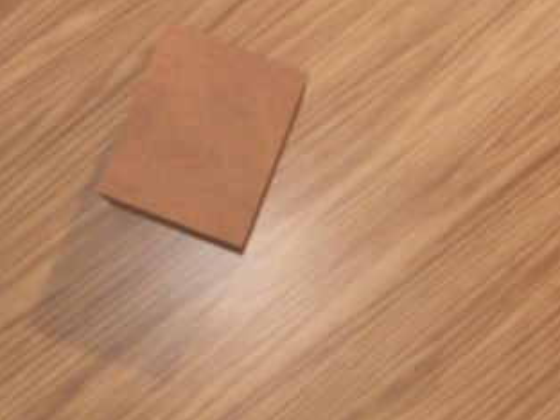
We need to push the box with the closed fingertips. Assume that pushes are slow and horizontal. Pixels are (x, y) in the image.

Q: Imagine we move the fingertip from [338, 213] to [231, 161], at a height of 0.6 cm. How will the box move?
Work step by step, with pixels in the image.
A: In the image, it goes mostly left.
The center of mass is at [206, 142]. Projected to the push's height, it's at [208, 150].
The push's line passes through the center of mass.
Pushing left, through the center of mass, slides it with almost no turn.
Answer: It slides along with almost no turn.
